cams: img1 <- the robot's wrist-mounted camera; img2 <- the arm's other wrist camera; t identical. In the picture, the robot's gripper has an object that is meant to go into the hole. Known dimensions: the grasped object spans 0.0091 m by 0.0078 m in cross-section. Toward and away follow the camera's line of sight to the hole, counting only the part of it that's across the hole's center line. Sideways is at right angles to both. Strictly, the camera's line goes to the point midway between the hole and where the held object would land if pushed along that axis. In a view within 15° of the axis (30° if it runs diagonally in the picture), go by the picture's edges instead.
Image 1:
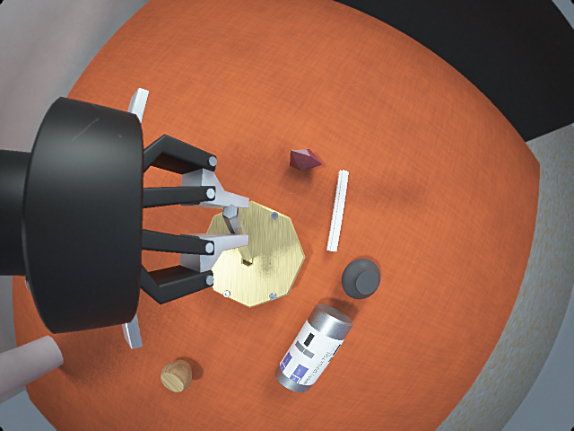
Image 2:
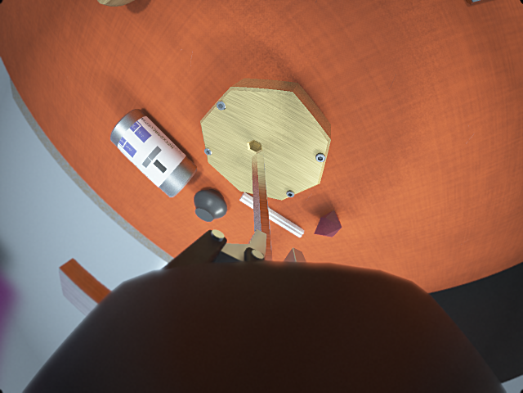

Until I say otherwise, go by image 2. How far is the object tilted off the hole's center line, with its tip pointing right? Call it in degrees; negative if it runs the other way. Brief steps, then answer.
Tip at [257, 157]
30 mm back along its center line: [260, 195]
If it were straight, that would be at [242, 188]
The difference has a component of 19.6 px right
At about 1.75 px/mm, that's 19.6 / 1.75 = 11.2 mm
Its back end leans asin(11.2 / 30) = 22° that way, so its tip points left
=> -22
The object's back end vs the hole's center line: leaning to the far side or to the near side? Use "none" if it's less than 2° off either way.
none
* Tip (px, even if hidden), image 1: [247, 256]
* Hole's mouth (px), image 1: [247, 261]
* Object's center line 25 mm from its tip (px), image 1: [243, 247]
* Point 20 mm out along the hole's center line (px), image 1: [243, 264]
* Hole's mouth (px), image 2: [254, 147]
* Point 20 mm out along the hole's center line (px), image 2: [244, 164]
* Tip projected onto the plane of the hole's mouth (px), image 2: [261, 151]
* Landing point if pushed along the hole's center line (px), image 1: [248, 255]
